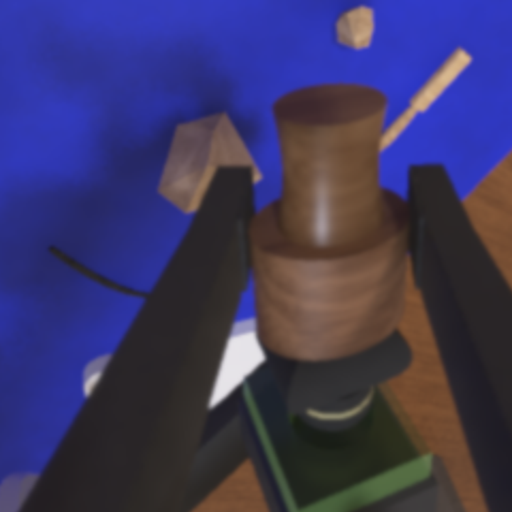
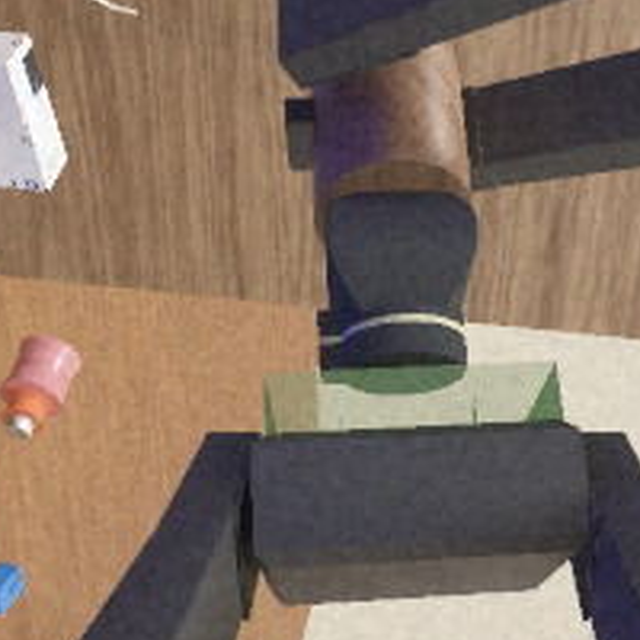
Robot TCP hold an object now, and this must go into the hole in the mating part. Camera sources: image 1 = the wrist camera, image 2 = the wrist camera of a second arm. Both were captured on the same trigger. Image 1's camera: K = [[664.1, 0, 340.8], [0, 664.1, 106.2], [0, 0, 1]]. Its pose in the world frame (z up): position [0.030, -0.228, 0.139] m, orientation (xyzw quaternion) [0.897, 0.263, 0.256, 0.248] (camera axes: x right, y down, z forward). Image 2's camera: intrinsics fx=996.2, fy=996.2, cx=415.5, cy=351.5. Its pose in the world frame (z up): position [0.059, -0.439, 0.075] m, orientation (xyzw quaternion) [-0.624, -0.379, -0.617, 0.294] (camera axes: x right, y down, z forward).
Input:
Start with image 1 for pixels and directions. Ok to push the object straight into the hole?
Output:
Yes. It's lined up and straight, so slide it straight in.
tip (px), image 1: (332, 397)
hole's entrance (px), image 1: (331, 411)
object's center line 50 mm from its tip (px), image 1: (331, 213)
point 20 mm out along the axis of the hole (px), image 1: (331, 346)
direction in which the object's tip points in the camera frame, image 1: [0.00, 0.90, 0.44]
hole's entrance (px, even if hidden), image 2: (405, 406)
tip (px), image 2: (404, 375)
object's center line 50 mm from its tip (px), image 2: (383, 82)
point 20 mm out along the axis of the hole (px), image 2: (396, 277)
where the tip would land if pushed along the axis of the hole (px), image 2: (407, 407)
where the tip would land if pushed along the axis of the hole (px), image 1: (332, 412)
